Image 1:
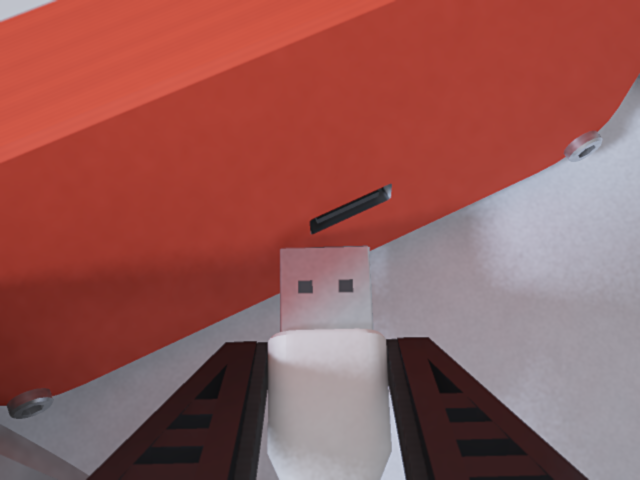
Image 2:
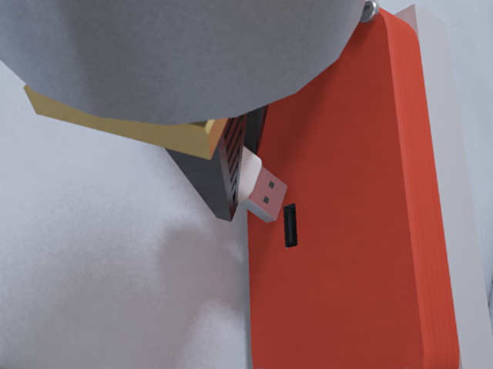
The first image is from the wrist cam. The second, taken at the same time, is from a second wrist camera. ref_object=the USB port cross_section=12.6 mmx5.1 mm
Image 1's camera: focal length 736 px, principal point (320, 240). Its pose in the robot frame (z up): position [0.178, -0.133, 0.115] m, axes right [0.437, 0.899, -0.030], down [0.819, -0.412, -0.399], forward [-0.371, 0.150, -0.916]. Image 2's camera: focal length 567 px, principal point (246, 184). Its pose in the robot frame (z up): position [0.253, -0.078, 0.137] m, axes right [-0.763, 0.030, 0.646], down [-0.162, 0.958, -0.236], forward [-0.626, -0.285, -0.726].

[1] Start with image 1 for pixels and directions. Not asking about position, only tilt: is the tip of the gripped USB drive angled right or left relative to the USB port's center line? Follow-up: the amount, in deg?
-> 24.5° right
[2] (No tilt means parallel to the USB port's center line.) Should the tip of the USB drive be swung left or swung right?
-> It should be swung left.
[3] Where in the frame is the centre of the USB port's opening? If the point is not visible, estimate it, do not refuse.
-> (351, 209)
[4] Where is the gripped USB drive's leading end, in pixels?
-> (324, 252)
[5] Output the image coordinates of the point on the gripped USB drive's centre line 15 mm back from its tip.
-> (327, 360)
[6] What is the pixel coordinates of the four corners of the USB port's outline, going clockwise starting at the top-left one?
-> (309, 220), (392, 182), (390, 199), (310, 235)
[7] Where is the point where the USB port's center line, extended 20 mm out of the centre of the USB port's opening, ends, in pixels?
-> (421, 334)
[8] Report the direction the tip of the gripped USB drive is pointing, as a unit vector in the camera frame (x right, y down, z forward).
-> [-0.02, -0.92, 0.38]
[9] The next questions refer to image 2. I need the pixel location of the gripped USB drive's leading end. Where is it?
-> (277, 204)
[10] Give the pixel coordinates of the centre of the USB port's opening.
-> (290, 225)
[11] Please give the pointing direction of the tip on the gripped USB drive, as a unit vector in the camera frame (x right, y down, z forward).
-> [0.72, 0.54, 0.44]
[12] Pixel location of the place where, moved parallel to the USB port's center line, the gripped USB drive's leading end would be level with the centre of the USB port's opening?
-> (286, 206)
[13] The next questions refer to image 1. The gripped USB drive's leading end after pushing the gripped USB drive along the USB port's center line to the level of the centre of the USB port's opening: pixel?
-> (312, 229)
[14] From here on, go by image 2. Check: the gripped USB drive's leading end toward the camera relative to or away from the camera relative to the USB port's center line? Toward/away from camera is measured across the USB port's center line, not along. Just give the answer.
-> Away
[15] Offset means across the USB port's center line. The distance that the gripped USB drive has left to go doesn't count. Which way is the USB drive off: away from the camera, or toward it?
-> away
